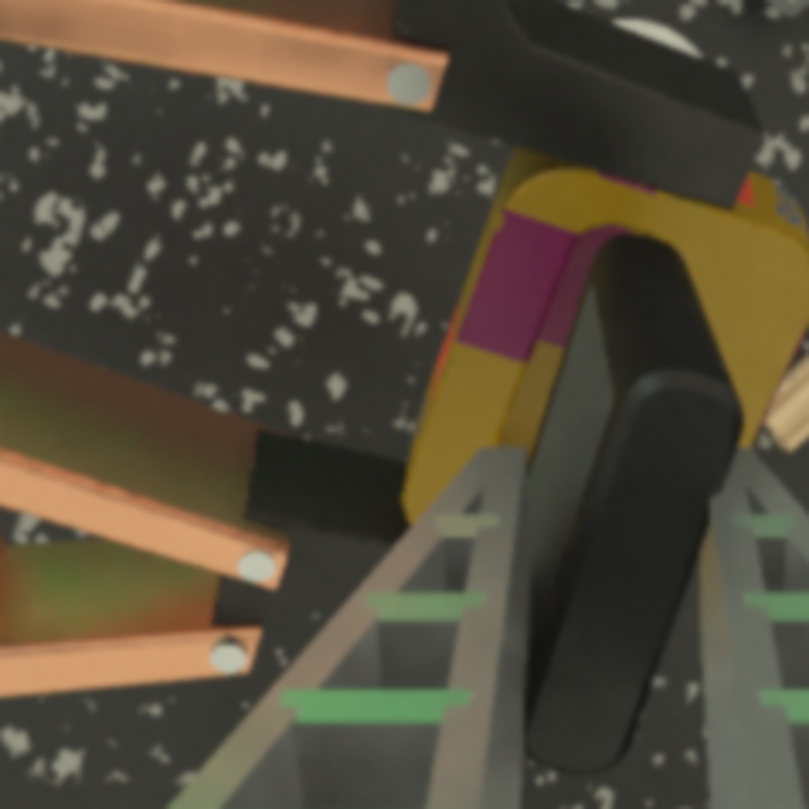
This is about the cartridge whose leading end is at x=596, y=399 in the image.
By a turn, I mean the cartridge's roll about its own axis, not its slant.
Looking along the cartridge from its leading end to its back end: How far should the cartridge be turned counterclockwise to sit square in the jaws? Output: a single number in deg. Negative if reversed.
-17
